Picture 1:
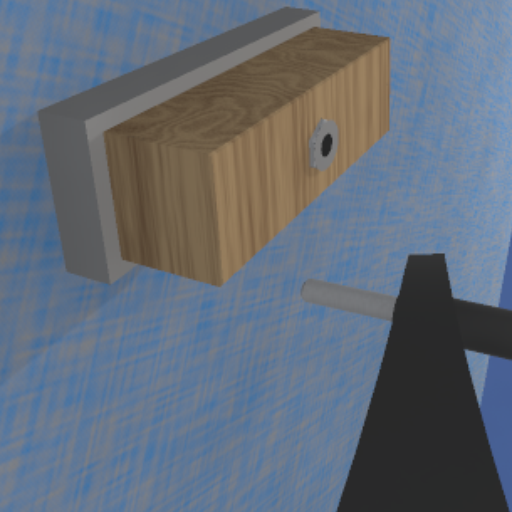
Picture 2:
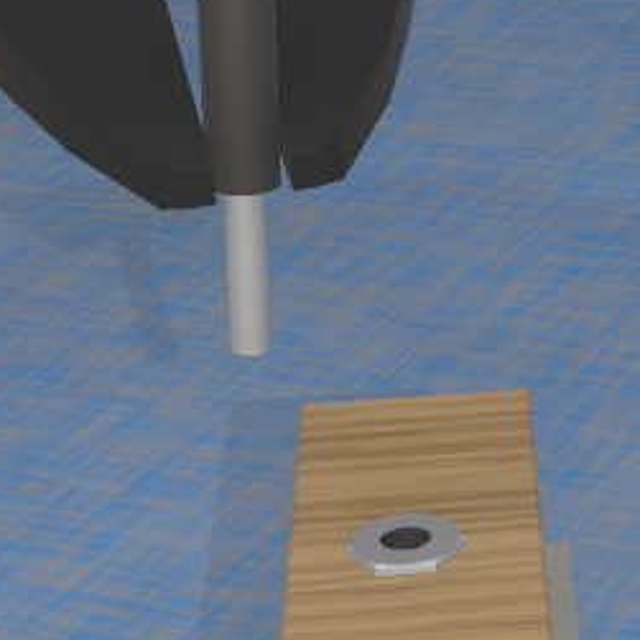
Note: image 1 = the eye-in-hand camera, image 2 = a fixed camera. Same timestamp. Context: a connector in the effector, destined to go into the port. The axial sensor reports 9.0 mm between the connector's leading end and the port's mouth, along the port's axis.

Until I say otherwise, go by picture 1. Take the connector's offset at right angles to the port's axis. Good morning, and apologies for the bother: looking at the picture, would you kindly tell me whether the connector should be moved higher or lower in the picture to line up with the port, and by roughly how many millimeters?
Higher, by 26.3 mm

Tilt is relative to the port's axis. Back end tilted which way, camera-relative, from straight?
Toward the camera.

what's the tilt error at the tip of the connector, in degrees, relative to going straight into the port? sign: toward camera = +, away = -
-3°

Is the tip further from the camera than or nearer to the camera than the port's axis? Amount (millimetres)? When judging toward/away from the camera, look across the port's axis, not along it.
nearer, 12.7 mm

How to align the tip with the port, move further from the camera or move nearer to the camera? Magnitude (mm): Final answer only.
further, 12.7 mm

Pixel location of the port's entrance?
(326, 145)

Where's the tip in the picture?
(305, 289)

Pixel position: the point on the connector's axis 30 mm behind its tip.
(471, 326)

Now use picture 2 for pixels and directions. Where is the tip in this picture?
(251, 353)

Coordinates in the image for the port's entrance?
(405, 538)

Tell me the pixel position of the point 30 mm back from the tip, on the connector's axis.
(238, 64)

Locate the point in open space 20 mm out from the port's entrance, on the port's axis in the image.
(387, 343)

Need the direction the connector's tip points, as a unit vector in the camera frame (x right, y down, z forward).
[-0.02, 0.90, 0.43]

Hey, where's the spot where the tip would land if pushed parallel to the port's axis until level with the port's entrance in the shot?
(260, 433)

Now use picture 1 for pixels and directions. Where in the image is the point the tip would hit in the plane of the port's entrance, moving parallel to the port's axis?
(260, 277)

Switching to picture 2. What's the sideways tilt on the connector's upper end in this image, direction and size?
Right, 4°

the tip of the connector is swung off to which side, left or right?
left
